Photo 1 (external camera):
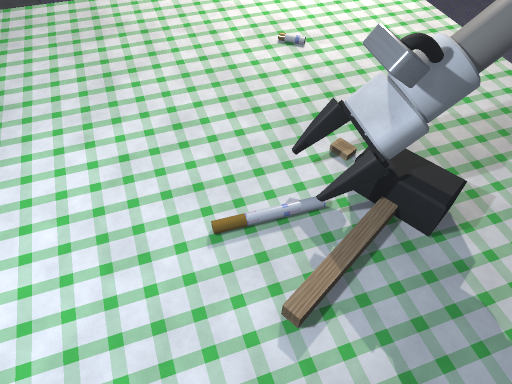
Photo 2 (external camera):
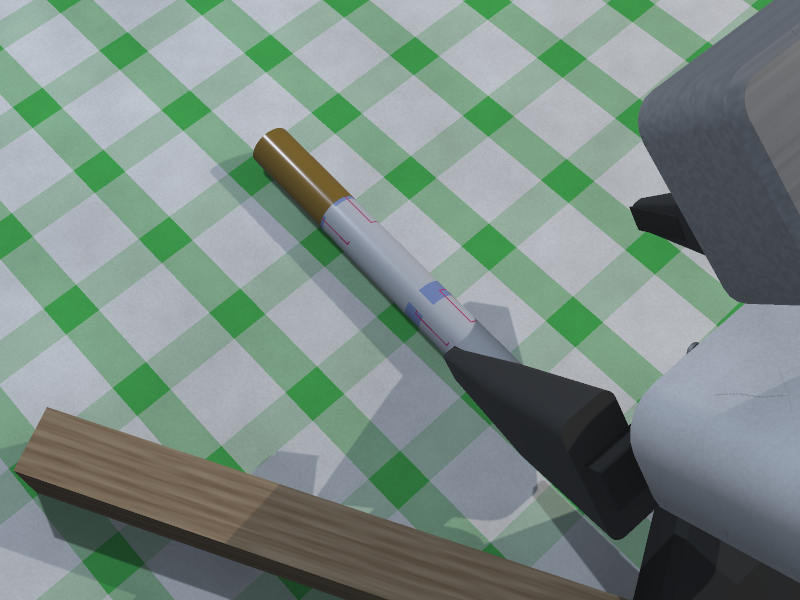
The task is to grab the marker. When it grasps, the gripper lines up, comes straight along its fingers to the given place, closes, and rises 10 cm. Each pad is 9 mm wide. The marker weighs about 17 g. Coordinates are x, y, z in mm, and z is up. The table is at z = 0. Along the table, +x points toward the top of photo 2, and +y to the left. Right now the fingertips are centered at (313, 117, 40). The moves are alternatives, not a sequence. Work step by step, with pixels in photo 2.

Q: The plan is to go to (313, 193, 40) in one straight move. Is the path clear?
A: Path of the gripper's tip: (549, 285) to (306, 289)
Height above the table: 40 mm to 40 mm
Nothing is in the way.
Answer: Yes

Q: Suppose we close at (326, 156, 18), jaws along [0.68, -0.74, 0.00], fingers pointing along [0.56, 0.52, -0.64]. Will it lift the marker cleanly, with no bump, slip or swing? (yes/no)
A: Open fingertips: (339, 354) and (502, 221)
Their height above the table: 18 mm
Way in: clear.
The fingers overlap it by 2 mm from their tips.
They meet a corner or a slope.
That's too steep for friction to hold.
Answer: no

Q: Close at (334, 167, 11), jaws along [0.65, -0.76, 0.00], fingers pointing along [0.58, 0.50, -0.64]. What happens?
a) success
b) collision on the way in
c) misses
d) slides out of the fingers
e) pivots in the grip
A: Open fingertips: (307, 337) and (473, 213)
Their height above the table: 11 mm
Way in: clear.
The fingers overlap it by 13 mm from their tips.
Width at the pads: 15 mm
Once gripped, the pads press on it head-on.
Weight: about 17 g
Center of mass: (391, 267)
The pads can hold that.
Answer: a

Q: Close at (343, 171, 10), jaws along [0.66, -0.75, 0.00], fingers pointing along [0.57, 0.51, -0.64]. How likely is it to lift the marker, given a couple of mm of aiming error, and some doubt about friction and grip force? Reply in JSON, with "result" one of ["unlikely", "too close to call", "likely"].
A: Open fingertips: (297, 317) and (458, 193)
Their height above the table: 10 mm
Way in: clear.
The fingers overlap it by 15 mm from their tips.
Width at the pads: 15 mm
Once gripped, the pads press on it head-on.
Weight: about 17 g
Center of mass: (391, 267)
The pads can hold that.
Answer: {"result": "likely"}

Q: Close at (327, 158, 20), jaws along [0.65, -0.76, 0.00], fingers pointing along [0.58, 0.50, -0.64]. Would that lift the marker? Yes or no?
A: Open fingertips: (330, 344) and (499, 216)
Their height above the table: 20 mm
Way in: clear.
Between the pads: nothing. They close 1 mm to the side of it.
Answer: No

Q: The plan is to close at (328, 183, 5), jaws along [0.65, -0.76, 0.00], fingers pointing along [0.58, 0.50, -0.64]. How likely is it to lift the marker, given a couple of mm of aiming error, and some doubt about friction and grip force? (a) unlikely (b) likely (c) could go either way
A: Open fingertips: (259, 363) and (427, 238)
Their height above the table: 5 mm
Way in: clear.
The fingers overlap it by 23 mm from their tips.
Width at the pads: 15 mm
Once gripped, the pads press on it head-on.
Weight: about 17 g
Center of mass: (391, 267)
The pads can hold that.
Answer: b
